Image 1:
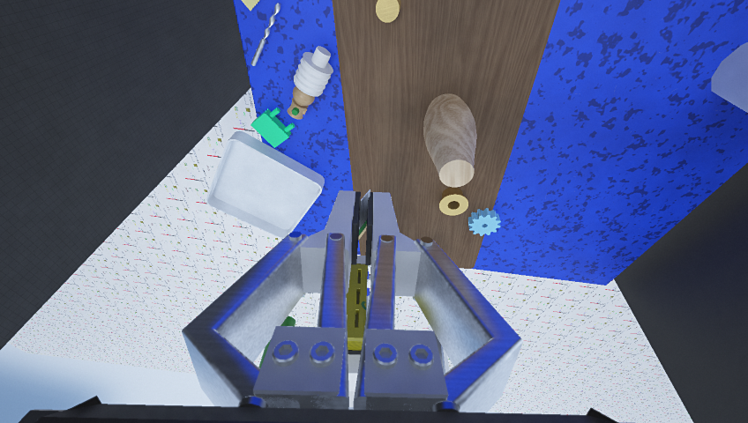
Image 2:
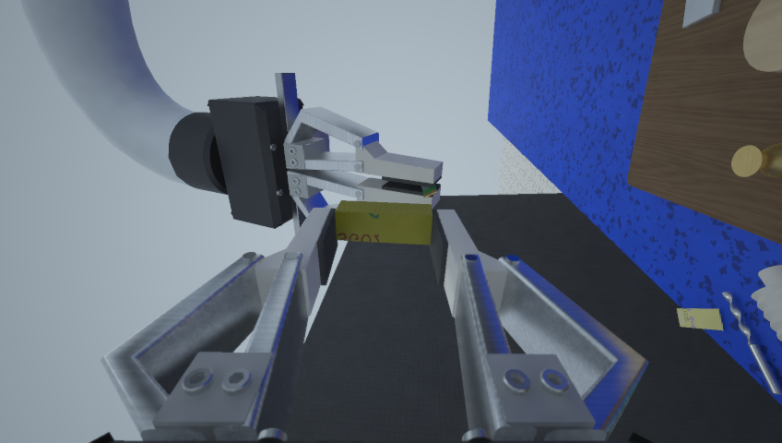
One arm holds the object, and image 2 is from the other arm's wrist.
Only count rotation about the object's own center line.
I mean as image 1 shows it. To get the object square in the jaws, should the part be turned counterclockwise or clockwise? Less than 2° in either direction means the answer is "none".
counterclockwise
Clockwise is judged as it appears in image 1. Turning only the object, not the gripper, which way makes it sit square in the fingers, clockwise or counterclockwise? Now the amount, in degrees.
counterclockwise, 28°
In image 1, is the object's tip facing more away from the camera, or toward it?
away
